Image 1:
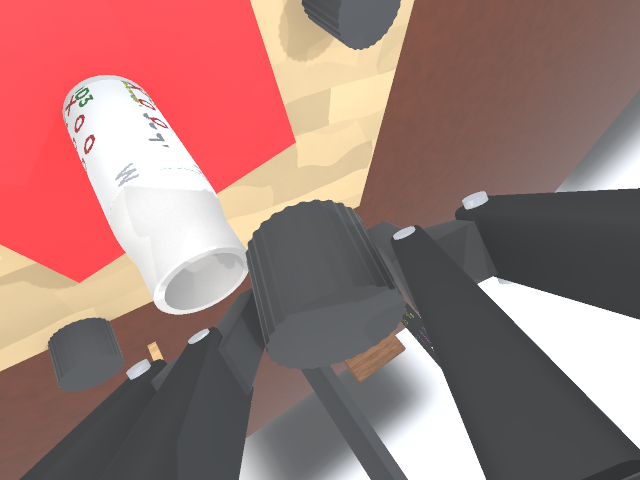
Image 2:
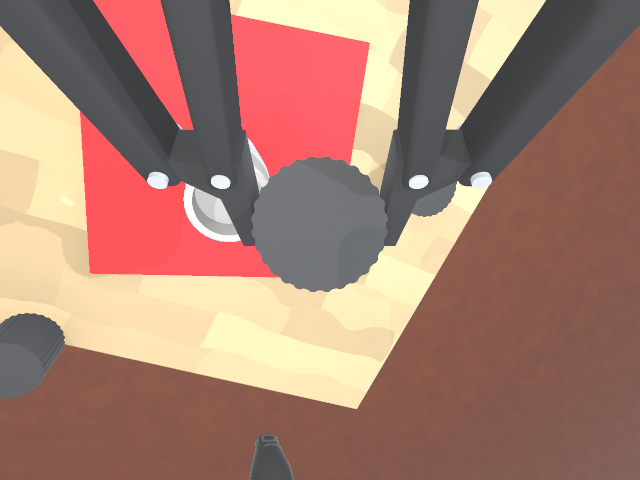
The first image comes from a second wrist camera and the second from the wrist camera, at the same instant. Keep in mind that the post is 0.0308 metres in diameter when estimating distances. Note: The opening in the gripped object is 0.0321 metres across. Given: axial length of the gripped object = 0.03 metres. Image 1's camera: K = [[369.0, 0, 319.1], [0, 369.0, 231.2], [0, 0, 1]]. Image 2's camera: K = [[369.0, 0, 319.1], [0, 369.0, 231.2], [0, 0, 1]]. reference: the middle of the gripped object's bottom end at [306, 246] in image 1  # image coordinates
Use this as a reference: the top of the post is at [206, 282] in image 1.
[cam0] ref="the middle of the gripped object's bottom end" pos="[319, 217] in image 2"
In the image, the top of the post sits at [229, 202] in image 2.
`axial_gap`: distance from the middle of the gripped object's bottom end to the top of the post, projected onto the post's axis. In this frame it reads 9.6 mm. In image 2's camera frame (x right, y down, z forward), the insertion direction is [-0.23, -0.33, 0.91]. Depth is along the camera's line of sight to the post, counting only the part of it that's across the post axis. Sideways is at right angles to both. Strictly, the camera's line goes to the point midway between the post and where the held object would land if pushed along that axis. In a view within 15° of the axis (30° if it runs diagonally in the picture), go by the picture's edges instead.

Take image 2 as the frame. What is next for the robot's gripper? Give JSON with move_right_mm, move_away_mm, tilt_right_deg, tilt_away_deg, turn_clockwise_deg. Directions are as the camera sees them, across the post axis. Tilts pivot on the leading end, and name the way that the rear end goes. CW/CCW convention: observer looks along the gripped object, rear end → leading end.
{"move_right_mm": -27.0, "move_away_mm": -15.2, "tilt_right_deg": 8, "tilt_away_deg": 17, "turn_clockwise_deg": 0}

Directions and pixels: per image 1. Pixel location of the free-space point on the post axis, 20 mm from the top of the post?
[236, 334]

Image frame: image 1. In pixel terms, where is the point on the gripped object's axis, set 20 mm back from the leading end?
[326, 299]

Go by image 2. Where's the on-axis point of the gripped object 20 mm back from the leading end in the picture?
[319, 222]

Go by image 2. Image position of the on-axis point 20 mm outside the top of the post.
[230, 219]

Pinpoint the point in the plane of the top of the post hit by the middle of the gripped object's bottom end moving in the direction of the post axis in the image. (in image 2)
[313, 209]

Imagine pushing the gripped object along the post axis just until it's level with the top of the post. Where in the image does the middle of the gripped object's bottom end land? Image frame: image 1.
[290, 225]

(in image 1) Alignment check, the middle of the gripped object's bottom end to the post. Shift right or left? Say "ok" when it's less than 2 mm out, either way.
Left

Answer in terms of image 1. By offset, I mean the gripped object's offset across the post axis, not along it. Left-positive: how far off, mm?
-31.0 mm
